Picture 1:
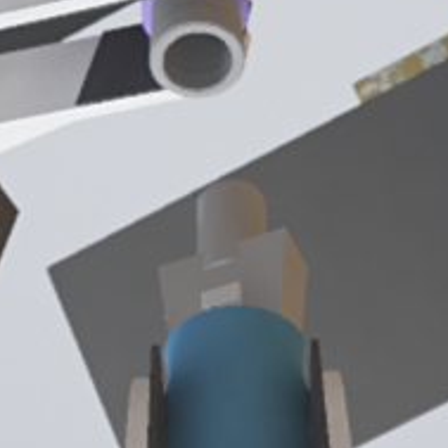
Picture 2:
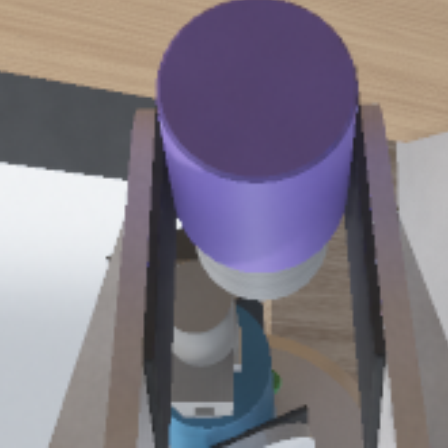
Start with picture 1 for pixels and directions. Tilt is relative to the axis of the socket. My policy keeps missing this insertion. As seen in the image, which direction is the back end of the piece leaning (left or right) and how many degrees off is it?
Left, 2 degrees
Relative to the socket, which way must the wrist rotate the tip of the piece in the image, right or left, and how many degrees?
Left, 2 degrees
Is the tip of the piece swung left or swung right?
It's swung right.
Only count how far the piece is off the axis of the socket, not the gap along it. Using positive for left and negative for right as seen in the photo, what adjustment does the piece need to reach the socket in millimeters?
+3.4 mm
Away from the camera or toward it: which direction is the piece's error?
Away from the camera.
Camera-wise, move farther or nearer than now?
Nearer
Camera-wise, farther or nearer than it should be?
Farther
